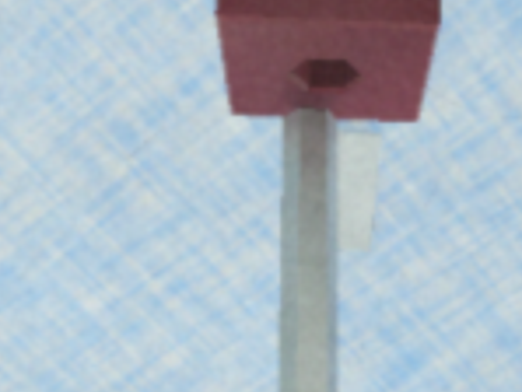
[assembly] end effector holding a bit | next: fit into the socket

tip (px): (310, 117)
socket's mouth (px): (326, 76)
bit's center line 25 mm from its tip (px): (308, 365)
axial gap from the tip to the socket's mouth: 1.5 mm
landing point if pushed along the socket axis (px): (310, 103)
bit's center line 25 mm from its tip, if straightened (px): (301, 365)
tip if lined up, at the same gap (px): (325, 91)

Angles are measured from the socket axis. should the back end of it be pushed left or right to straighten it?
left

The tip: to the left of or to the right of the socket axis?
left

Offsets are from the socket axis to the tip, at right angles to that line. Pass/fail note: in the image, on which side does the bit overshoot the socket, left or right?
Left

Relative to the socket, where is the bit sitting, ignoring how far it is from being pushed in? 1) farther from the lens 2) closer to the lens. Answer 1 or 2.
1

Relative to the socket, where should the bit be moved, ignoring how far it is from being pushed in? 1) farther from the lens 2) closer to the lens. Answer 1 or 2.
2

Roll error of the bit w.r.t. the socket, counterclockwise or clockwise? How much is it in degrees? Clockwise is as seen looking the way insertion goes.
Can't tell exactly from this view: probably between 33 degrees clockwise and 4 degrees clockwise. A closer look or another angle would help.
